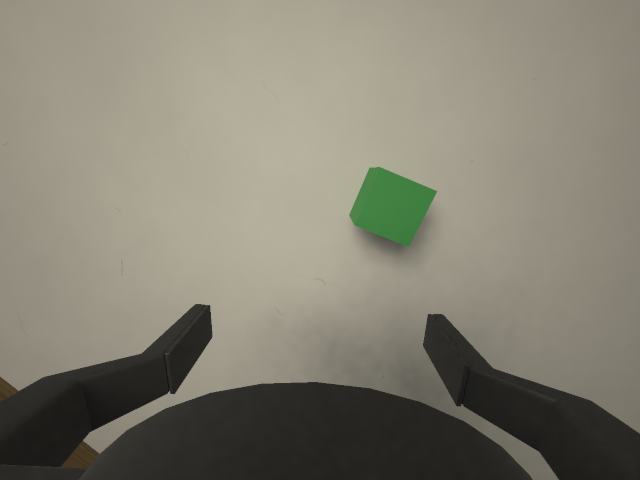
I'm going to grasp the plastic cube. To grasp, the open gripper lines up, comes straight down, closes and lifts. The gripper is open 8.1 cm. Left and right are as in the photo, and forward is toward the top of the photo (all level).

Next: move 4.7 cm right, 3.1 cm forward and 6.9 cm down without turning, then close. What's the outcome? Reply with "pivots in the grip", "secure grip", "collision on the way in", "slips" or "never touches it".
secure grip

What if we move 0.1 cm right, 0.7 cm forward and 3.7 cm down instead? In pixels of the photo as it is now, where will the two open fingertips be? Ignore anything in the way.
[243, 267] and [402, 273]

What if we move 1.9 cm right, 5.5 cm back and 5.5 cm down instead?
[285, 349] and [413, 354]

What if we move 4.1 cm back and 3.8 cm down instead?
[247, 347] and [392, 353]

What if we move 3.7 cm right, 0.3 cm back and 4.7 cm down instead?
[313, 279] and [459, 285]

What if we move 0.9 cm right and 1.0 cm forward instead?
[232, 297] and [451, 306]

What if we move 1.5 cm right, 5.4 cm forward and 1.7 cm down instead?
[253, 174] and [461, 182]

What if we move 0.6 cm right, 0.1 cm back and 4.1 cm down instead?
[255, 279] and [408, 286]

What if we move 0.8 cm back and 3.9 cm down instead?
[243, 293] and [396, 299]
